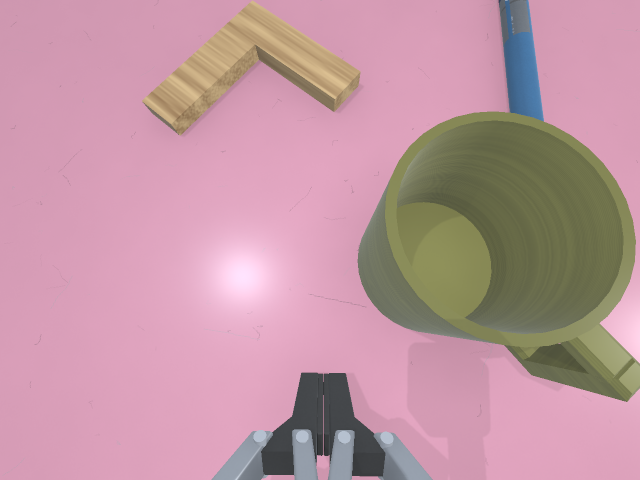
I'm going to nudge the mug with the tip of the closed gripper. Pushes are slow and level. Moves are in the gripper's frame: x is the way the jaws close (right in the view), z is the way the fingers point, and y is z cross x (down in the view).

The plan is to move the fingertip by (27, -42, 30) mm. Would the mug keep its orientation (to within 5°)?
No.
